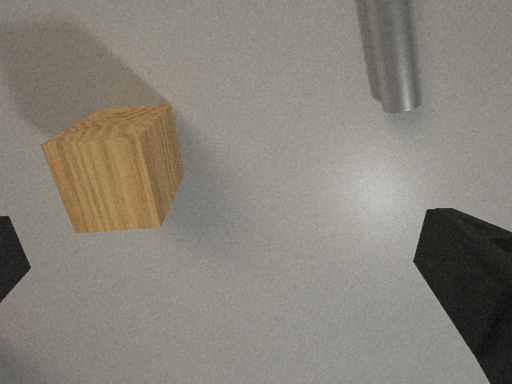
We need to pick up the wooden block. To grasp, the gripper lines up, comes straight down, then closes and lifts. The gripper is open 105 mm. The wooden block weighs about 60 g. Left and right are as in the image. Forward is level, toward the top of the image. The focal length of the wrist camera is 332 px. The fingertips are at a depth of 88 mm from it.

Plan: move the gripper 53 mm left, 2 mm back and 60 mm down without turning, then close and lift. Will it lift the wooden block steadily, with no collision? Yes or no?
Yes
